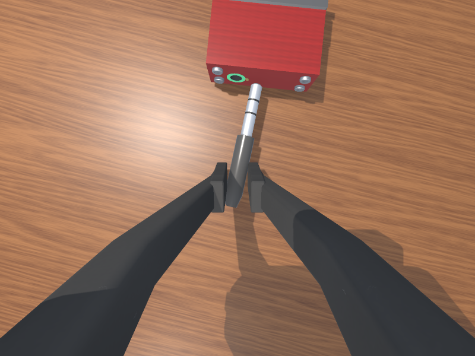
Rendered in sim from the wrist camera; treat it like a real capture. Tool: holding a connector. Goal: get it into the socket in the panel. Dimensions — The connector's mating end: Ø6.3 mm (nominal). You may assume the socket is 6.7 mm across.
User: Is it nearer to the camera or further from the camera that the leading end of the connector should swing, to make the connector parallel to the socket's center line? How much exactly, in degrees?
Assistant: 0.3° further
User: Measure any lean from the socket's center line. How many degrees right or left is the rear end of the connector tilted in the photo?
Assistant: 6.1° left.
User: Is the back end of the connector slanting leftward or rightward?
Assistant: It slants leftward.
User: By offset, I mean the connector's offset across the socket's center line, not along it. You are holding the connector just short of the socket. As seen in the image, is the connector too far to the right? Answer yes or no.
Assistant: Yes
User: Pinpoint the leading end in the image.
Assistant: (256,84)
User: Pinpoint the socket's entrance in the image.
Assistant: (236,78)
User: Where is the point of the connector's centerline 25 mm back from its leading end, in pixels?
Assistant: (247,128)
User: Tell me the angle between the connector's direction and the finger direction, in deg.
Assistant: 72.5
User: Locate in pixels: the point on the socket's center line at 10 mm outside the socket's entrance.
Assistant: (234,95)
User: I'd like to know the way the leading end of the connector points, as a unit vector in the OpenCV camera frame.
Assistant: [0.21, -0.98, 0.01]
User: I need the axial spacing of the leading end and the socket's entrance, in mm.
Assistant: 2
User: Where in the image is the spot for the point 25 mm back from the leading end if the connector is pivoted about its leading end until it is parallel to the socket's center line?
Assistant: (252,129)
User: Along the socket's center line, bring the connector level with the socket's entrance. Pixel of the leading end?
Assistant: (257,80)
